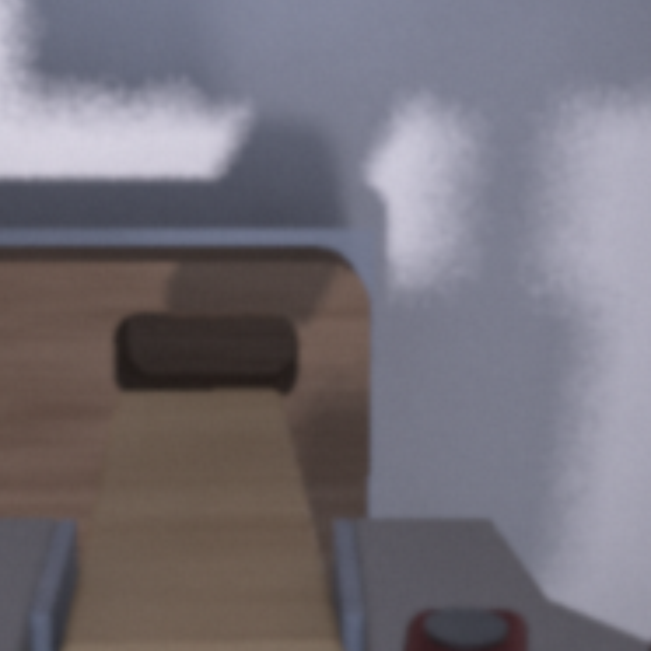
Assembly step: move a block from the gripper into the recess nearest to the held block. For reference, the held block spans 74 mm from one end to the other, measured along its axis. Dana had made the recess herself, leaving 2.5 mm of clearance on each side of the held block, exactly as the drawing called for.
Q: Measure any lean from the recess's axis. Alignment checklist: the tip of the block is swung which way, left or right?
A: left
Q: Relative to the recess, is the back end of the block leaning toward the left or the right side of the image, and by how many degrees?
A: Toward the right side, 2.4 degrees
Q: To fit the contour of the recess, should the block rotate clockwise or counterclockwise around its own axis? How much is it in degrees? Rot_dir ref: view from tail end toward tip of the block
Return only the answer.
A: 0.0°
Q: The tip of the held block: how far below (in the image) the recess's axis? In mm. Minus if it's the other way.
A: 3
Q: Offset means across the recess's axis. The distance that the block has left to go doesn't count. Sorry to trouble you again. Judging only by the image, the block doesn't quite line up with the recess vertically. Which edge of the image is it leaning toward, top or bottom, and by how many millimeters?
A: Bottom, 3 mm
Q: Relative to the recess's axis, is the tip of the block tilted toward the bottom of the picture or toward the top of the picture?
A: Up
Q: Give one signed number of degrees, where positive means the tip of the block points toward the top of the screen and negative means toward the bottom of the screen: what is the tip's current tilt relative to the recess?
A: 2.4
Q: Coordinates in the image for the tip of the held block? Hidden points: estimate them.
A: [199, 417]
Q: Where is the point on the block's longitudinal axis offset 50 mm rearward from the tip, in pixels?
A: [201, 565]
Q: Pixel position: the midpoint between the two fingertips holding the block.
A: [206, 592]
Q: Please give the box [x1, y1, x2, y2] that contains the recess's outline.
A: [112, 312, 298, 401]
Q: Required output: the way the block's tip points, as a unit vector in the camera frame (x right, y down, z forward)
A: [-0.04, -0.19, 0.98]
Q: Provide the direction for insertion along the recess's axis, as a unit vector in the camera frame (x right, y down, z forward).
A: [0.00, -0.15, 0.99]
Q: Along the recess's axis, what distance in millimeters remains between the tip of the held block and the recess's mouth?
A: Can't tell exactly when looking along the axis: roughly 18 to 39 mm. A side view would help.
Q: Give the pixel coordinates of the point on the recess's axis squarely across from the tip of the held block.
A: [197, 391]
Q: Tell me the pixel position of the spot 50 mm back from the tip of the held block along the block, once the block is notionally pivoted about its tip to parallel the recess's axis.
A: [173, 539]
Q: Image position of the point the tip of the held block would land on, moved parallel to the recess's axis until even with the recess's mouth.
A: [207, 379]
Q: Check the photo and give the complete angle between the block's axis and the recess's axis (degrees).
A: 3.4°
